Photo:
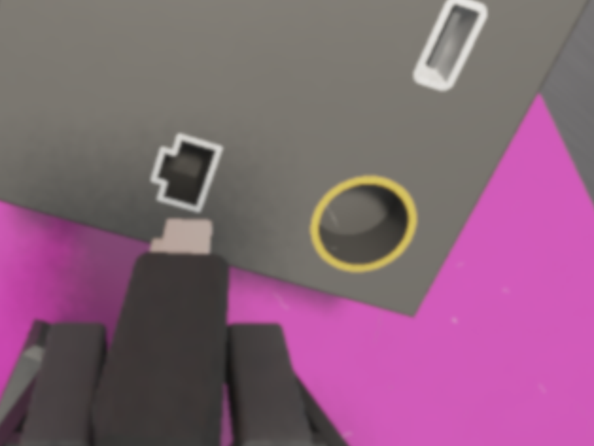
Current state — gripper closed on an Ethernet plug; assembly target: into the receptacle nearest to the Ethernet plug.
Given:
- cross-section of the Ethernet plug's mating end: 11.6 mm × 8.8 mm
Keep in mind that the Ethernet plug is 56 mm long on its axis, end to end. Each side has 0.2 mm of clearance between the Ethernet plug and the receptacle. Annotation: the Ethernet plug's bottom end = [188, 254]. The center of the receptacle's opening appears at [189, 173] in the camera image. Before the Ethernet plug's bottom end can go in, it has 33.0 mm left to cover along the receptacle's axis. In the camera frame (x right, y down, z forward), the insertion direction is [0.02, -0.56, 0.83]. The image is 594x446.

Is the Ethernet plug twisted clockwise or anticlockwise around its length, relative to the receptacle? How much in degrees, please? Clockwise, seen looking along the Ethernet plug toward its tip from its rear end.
Anticlockwise, 17°
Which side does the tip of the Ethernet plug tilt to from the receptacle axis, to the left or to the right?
Right
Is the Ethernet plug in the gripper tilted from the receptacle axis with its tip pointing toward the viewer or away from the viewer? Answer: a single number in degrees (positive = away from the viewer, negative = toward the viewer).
3
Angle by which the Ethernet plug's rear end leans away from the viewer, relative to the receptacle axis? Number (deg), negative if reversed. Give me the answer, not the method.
-3
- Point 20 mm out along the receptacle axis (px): [188, 219]
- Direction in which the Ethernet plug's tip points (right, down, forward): [0.09, -0.51, 0.85]
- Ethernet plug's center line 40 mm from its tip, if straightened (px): [188, 413]
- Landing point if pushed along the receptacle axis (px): [189, 173]
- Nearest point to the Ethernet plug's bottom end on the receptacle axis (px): [188, 254]
